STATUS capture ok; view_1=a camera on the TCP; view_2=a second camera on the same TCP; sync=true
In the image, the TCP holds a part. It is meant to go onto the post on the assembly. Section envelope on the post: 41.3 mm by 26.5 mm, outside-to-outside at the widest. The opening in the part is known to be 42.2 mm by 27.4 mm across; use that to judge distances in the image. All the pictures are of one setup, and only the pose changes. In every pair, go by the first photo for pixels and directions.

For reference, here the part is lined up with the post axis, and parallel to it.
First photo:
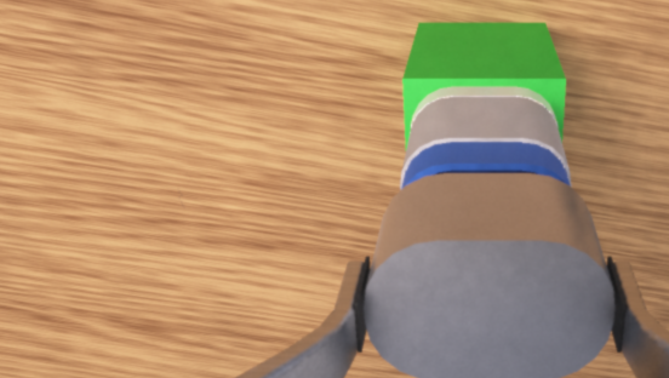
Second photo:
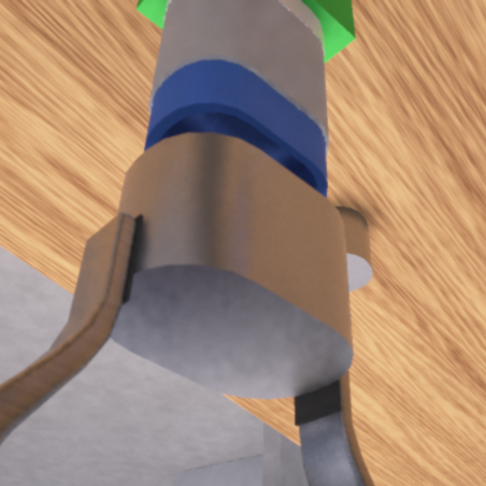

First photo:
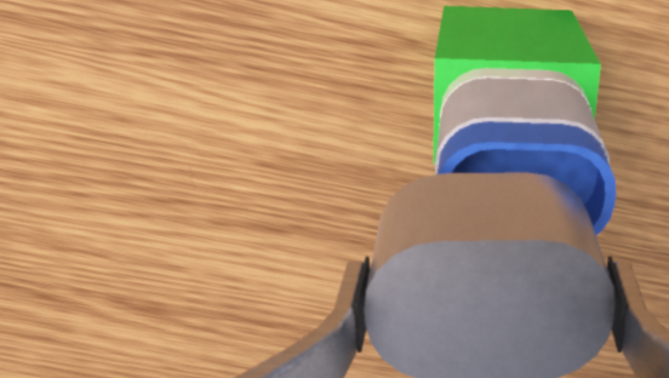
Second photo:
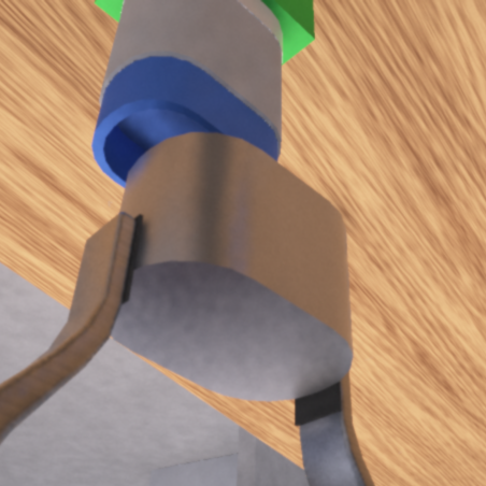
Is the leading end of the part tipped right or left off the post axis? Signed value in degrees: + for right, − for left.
-1
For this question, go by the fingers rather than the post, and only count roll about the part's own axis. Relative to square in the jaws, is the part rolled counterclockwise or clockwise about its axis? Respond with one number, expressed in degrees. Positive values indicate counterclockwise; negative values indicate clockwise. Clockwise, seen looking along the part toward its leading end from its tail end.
0
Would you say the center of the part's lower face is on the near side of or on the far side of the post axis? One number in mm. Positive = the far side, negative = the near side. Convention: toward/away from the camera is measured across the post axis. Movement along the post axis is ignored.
5
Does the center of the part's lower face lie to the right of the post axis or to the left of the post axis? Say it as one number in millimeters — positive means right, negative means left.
-10
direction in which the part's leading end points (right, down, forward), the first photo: [-0.03, -0.45, 0.89]
